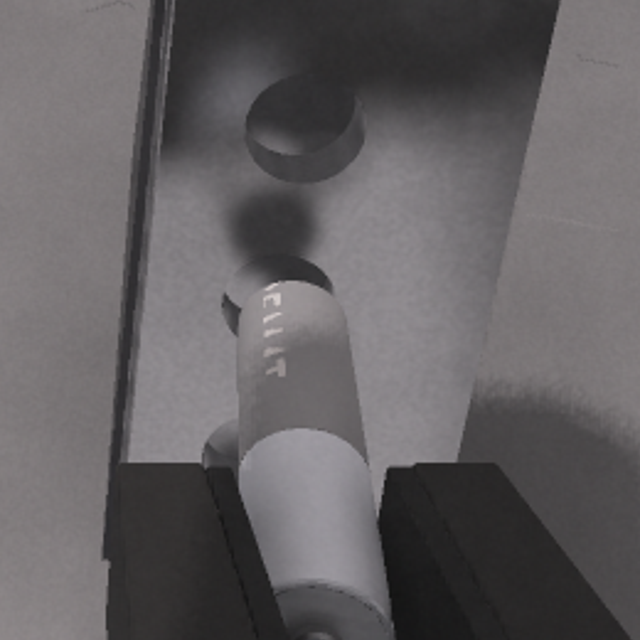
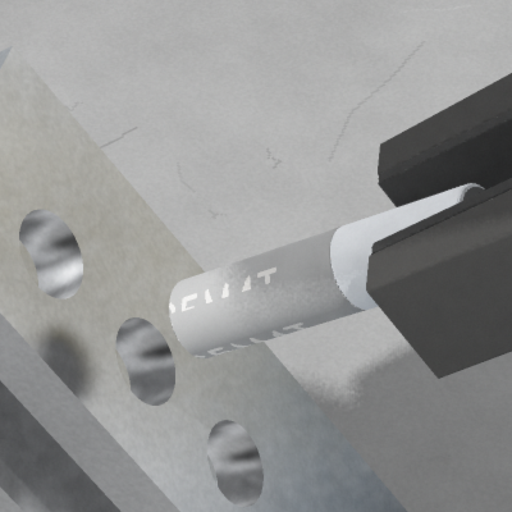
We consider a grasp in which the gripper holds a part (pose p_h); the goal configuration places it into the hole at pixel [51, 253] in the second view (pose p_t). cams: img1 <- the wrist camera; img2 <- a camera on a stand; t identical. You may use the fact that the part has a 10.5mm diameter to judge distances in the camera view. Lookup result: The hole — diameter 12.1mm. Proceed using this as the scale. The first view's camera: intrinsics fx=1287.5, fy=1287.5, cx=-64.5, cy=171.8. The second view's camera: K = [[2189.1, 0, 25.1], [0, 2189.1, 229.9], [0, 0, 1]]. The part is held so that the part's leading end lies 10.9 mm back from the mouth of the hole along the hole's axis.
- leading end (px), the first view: (292, 325)
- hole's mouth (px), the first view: (305, 129)
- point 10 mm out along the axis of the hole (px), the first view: (316, 167)
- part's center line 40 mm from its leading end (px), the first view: (313, 603)
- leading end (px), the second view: (194, 319)
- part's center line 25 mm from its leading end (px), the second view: (351, 268)
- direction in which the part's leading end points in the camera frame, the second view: [-0.71, 0.27, 0.65]
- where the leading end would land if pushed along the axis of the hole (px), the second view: (129, 343)
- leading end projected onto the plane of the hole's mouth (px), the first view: (282, 274)
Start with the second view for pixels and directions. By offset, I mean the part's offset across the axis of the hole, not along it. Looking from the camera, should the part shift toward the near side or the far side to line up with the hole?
Near side
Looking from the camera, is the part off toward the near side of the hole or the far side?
Far side
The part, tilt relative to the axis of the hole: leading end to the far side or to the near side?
far side
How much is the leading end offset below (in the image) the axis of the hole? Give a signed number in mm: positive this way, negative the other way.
14.4
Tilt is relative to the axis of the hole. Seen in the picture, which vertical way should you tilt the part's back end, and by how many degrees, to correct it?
Up, 2°
